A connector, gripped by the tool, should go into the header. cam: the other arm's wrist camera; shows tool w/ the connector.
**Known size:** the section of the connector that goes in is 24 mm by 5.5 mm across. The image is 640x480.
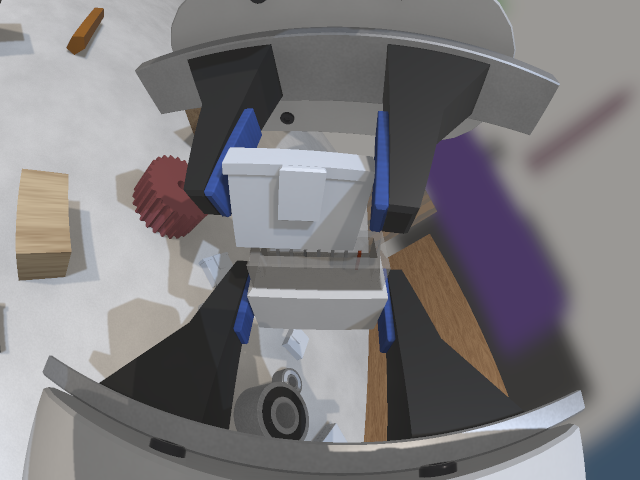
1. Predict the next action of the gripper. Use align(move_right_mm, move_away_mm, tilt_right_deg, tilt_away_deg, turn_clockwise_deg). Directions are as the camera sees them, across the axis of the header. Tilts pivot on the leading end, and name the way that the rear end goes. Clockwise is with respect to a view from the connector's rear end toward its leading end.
align(5.0, -0.5, -6, -2, 5)
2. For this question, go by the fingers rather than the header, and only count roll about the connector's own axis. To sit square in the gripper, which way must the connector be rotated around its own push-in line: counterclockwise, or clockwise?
It must be rotated clockwise, by 15 degrees.
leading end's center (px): (295, 240)
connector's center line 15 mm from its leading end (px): (300, 178)
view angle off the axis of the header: 43 deg
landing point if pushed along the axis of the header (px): (295, 244)
